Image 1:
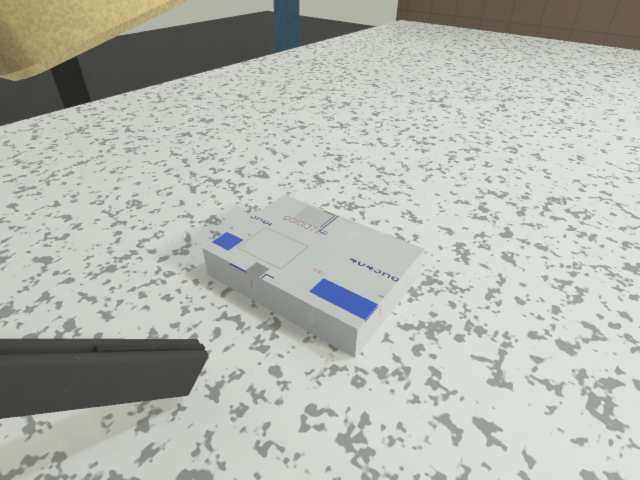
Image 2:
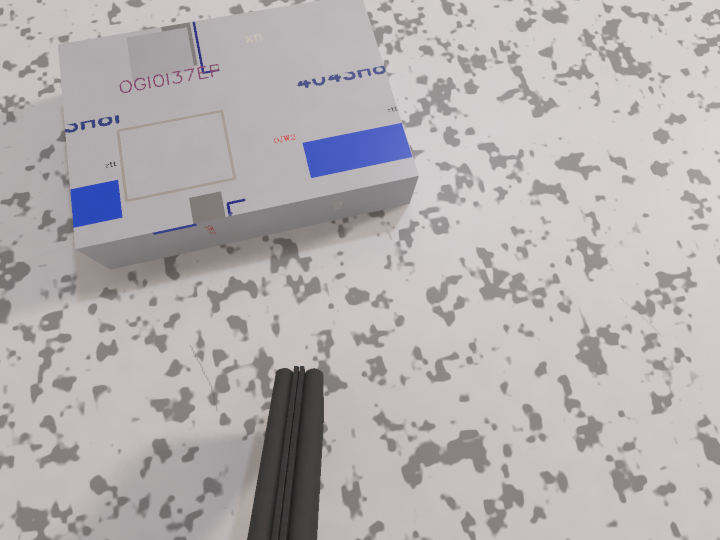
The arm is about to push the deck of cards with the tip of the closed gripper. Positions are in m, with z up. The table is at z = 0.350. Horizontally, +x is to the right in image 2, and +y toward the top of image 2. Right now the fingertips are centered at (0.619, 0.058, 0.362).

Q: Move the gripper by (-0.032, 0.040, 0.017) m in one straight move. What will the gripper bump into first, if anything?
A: Nothing
